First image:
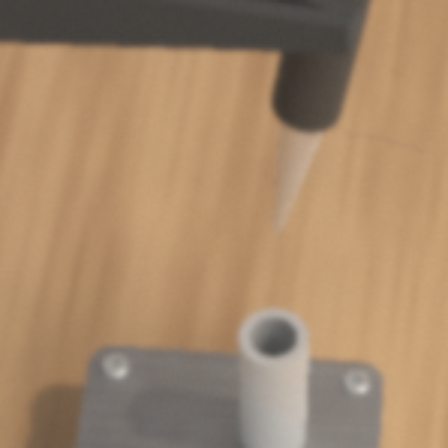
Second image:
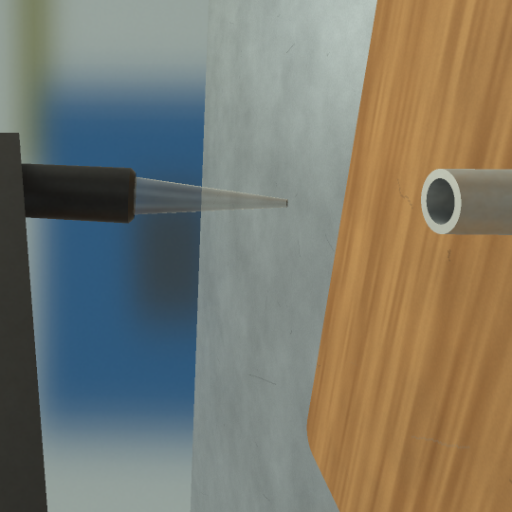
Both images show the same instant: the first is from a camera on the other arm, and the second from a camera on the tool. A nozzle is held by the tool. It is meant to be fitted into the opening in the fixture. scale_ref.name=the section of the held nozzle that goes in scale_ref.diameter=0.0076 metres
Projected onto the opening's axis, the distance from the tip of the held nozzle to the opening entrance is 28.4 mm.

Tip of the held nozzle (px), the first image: [276, 230]
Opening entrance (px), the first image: [273, 337]
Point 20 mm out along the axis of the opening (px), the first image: [274, 266]
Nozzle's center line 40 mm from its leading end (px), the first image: [317, 56]
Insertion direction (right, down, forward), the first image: [-0.03, 0.44, 0.90]
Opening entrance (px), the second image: [440, 201]
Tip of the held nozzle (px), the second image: [287, 203]
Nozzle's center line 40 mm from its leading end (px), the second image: [80, 193]
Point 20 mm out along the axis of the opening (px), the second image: [332, 200]
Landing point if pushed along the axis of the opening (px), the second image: [438, 204]
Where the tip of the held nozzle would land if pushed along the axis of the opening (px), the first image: [275, 333]
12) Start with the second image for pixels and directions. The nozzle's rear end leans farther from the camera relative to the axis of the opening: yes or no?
Yes
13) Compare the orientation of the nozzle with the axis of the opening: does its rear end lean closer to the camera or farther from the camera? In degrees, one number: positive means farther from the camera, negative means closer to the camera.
8
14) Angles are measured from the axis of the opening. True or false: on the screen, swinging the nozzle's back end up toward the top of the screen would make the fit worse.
True
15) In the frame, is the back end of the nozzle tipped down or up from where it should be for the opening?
up
